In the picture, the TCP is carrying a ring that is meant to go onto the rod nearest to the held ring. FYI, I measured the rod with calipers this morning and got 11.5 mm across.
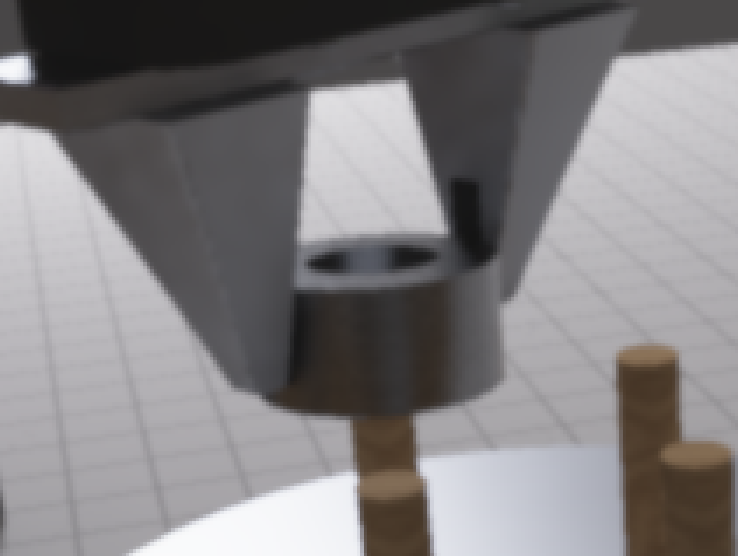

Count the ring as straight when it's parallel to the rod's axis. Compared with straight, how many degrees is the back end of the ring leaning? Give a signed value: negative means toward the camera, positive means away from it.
+4°
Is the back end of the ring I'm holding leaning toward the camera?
No.
